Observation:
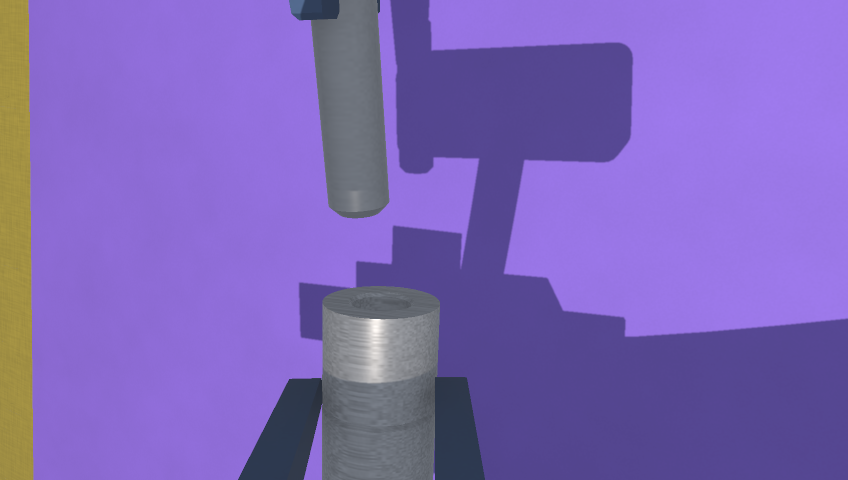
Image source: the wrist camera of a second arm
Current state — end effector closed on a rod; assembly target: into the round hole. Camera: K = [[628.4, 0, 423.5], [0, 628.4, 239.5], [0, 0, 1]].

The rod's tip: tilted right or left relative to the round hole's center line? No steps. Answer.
Right

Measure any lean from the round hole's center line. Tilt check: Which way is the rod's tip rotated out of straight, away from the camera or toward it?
The tip is rotated 8.5° away from the camera.

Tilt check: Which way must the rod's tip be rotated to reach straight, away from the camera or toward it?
The tip must be rotated 8.5° toward the camera.

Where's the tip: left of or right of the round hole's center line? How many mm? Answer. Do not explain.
Left, 5.1 mm

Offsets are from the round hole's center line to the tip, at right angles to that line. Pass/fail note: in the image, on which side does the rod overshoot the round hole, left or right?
Left

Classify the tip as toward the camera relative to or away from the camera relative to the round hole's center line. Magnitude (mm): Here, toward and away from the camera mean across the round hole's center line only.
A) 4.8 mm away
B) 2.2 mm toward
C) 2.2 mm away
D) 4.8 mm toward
B

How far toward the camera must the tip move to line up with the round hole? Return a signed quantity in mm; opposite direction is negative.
-2.2
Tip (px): [359, 212]
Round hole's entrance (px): [381, 301]
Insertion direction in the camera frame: [-0.03, 0.98, 0.18]
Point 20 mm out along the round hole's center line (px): [383, 211]
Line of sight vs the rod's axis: 73.5°
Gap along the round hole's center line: 20.1 mm
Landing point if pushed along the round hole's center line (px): [358, 303]
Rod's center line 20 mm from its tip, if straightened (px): [361, 115]
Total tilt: 9.8°
